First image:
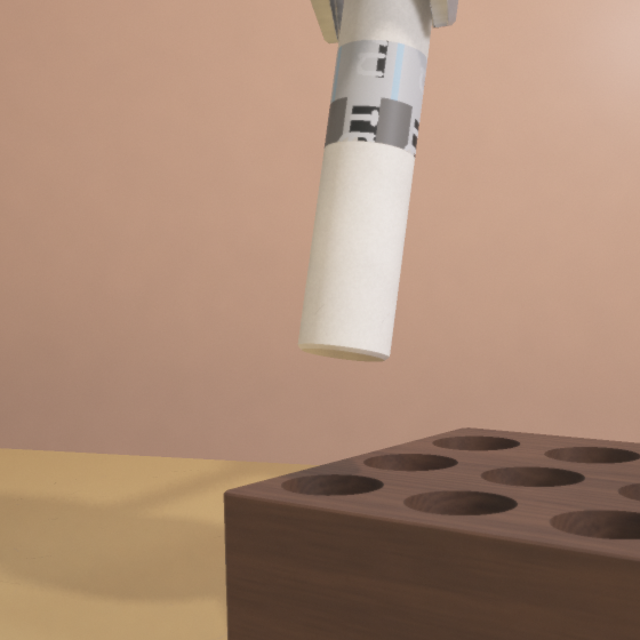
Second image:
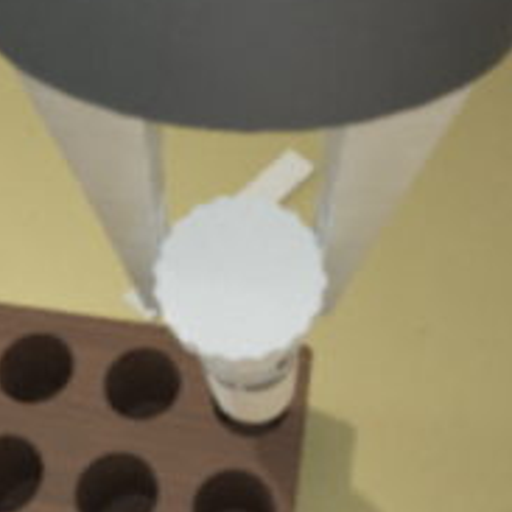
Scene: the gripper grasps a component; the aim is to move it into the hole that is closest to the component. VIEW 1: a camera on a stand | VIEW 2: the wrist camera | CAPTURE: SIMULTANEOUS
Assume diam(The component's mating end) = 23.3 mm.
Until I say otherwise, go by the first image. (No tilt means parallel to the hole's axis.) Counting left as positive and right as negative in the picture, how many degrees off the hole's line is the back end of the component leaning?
-8.5°
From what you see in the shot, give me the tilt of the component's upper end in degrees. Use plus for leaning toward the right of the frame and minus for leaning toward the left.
8.5°
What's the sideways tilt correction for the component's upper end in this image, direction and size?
Left, 8.5°
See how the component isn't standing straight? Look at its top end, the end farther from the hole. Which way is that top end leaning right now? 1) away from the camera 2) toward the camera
1
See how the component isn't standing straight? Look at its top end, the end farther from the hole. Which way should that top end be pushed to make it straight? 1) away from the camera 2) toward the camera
2
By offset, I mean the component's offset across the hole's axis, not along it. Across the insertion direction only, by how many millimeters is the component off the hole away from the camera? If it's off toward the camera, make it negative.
+6.7 mm
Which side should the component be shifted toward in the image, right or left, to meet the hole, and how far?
Left, 3.3 mm
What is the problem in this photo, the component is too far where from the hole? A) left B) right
B
